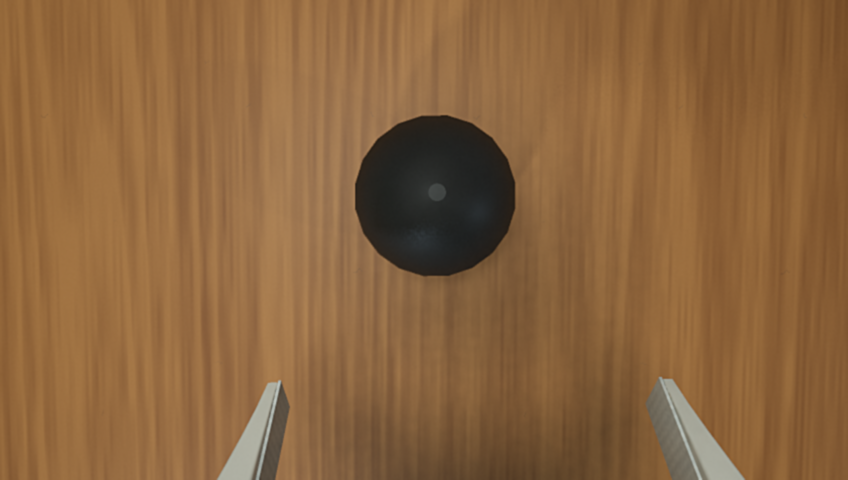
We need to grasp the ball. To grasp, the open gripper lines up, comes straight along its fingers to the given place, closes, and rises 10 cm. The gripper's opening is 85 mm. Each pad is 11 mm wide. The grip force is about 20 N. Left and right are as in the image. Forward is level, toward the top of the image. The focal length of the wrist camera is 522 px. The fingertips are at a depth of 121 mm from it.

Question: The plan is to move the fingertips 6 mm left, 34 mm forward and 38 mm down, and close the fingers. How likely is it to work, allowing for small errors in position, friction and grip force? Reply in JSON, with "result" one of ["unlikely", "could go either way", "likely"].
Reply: {"result": "unlikely"}

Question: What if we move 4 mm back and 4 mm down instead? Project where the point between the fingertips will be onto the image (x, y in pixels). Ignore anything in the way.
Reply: (467, 401)

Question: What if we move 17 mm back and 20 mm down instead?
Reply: (462, 430)
